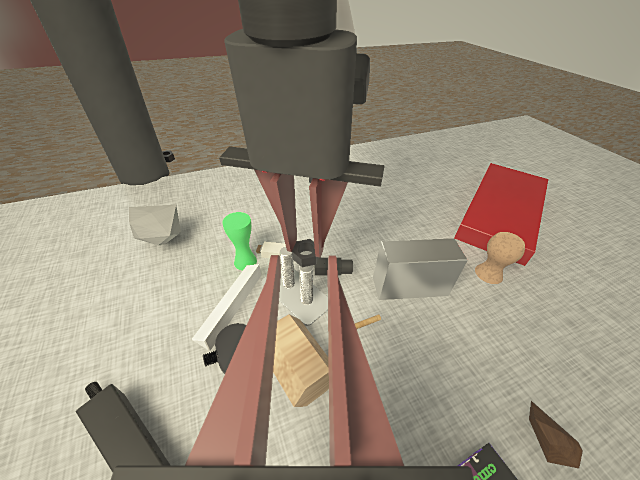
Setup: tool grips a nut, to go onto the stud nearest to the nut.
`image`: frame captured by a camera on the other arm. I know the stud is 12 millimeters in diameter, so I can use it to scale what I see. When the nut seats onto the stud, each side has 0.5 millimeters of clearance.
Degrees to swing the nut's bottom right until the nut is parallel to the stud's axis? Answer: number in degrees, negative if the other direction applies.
-2
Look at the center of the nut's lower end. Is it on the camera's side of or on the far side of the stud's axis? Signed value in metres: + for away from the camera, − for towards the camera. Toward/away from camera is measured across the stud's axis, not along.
0.0014
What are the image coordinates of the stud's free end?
(306, 267)
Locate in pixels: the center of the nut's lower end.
(306, 257)
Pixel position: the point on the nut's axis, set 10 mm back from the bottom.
(305, 248)
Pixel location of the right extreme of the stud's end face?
(313, 267)
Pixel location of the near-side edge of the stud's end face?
(306, 272)
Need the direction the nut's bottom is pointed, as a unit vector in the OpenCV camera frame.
[0.02, 0.69, 0.73]
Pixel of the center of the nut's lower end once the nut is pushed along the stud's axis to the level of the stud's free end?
(306, 266)
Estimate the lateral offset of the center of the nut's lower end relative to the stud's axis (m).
0.0014
